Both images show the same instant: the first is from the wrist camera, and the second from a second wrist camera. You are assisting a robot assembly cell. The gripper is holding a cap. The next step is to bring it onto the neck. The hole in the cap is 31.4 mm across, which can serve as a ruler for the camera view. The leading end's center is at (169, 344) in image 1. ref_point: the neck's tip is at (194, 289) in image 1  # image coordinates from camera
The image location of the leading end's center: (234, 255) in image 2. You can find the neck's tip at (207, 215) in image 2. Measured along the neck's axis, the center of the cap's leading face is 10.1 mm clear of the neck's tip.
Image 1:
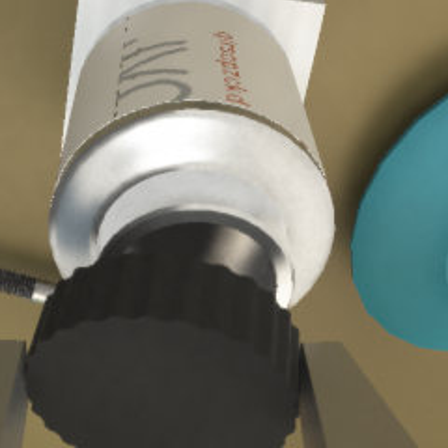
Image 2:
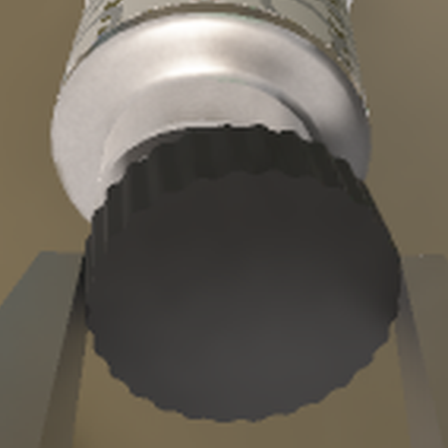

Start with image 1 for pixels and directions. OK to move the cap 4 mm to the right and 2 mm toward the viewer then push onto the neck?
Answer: No. Tilt the cap's rear end 7.9° to the right and 7.9° toward the viewer, pivoting on its leading end. Then make that move, and slide it straight on.
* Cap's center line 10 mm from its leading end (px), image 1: (159, 400)
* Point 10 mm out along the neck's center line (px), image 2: (205, 265)
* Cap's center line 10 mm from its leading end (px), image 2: (245, 302)
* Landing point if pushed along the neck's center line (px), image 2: (235, 204)
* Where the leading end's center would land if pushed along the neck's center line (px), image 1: (169, 299)
